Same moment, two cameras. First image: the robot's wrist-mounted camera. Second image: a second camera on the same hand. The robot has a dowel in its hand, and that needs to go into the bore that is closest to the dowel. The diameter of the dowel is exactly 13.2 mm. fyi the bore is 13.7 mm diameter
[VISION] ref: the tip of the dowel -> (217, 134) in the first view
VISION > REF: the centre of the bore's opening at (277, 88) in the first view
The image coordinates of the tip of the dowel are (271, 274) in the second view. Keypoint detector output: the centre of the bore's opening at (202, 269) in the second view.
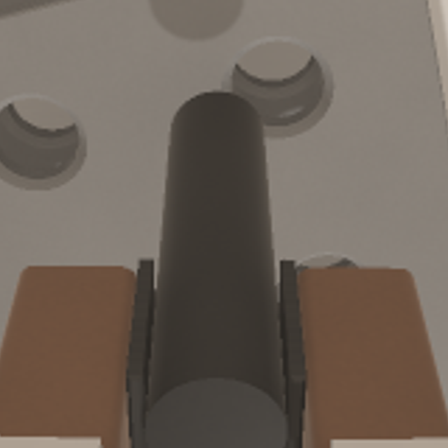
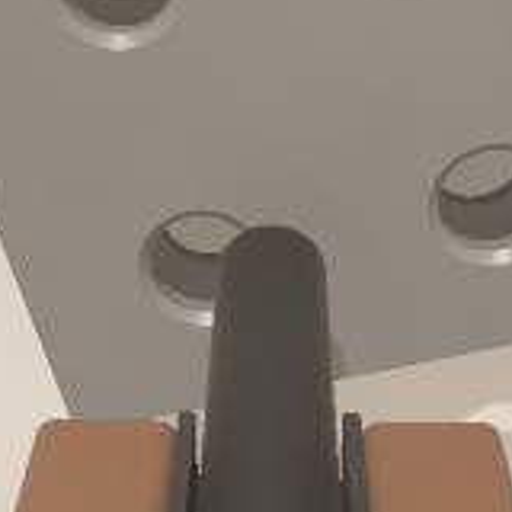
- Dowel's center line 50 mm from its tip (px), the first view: (216, 350)
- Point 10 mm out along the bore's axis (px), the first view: (281, 117)
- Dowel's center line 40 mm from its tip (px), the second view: (269, 470)
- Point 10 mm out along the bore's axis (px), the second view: (198, 307)
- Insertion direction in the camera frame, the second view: [-0.02, -0.54, 0.84]
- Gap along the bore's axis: 8.2 mm
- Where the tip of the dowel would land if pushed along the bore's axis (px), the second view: (271, 245)
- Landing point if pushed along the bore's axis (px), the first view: (217, 109)
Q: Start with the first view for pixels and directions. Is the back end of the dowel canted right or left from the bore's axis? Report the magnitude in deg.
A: 0°
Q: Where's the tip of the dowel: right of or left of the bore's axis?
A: Left
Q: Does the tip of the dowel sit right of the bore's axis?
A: No
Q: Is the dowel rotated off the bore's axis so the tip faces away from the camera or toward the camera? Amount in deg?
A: 0°
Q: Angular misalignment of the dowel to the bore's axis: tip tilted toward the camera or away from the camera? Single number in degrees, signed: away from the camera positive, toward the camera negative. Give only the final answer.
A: 0
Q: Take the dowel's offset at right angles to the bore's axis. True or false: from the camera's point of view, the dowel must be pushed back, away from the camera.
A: False
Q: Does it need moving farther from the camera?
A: No.
